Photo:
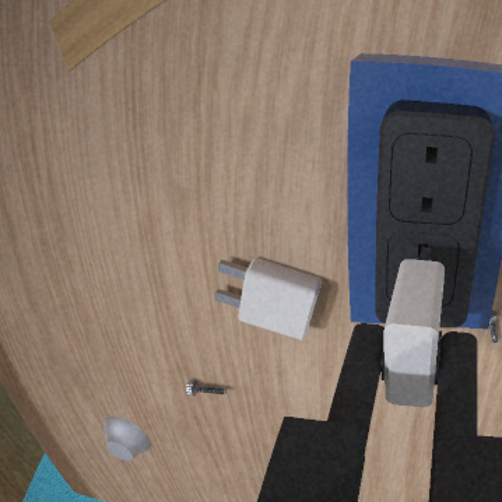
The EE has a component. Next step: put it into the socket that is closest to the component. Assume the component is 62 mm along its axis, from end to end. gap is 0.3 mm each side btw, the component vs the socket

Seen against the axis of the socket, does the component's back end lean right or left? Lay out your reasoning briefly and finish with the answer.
Tip at (424, 273)
50 mm back along its center line: (412, 348)
If it were straight, that would be at (423, 349)
The difference has a component of 10.2 px left
At about 2.73 px/mm, that's 10.2 / 2.73 = 3.7 mm
Its back end leans asin(3.7 / 50) = 4° that way, so its tip points right
Final answer: Left
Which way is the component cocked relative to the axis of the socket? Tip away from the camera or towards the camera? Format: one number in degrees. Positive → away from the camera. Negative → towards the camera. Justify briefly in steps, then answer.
Tip at (424, 273)
50 mm back along its center line: (412, 348)
If it were straight, that would be at (423, 349)
The difference has a component of 0.5 px towards the camera
At about 2.01 px/mm, that's 0.5 / 2.01 = 0.2 mm
Its back end leans asin(0.2 / 50) = 0° that way
Final answer: 0
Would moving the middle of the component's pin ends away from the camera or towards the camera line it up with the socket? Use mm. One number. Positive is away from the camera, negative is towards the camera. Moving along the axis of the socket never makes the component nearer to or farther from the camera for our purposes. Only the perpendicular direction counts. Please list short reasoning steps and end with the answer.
Tip at (424, 273), socket at (421, 271)
Gap along the axis ≈ 1.3 mm
Pushed straight in, it lands at (424, 272)
Its miss has a component of 0.7 px away from the camera
Scale that way ≈ 1.85 px/mm
Offset = 0.7 / 1.85 = 0.4 mm
Final answer: -0.4
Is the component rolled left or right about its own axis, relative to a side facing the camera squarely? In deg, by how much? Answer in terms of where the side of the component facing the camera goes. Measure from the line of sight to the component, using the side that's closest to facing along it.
Left, 5°
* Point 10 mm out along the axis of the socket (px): (421, 284)
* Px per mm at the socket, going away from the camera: 1.9
